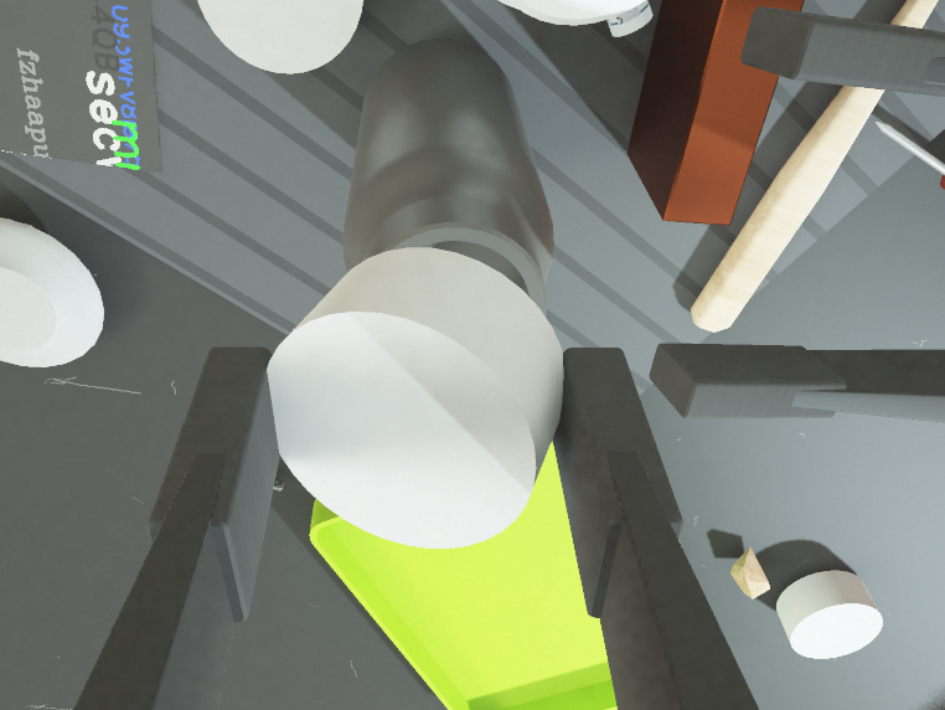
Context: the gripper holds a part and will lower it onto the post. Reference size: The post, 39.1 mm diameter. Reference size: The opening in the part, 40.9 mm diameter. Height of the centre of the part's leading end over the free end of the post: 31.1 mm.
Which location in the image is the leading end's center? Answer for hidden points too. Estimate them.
(440, 368)
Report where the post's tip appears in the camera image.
(453, 312)
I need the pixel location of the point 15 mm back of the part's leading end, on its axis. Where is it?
(408, 419)
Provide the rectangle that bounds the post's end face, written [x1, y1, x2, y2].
[362, 228, 543, 386]
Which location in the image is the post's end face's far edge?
(456, 386)
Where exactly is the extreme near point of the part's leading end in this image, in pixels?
(434, 247)
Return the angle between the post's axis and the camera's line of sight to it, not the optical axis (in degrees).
31
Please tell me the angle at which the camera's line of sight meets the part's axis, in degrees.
39
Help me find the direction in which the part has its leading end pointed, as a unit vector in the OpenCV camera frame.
[0.33, -0.60, 0.73]
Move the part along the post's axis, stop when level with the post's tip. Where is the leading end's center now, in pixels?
(436, 278)
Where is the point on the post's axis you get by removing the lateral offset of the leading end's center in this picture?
(459, 404)
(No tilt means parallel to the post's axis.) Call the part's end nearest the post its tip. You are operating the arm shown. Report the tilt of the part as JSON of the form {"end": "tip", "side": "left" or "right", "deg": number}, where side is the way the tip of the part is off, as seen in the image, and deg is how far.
{"end": "tip", "side": "right", "deg": 21}
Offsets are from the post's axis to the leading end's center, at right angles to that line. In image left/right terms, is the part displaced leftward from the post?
Yes
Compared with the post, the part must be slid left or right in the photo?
Right
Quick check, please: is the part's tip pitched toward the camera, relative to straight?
No
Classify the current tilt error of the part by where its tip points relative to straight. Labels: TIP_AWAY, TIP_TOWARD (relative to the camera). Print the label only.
TIP_AWAY
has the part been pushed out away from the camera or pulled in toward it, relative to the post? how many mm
pulled in toward the camera, 8.0 mm
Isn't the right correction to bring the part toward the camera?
No
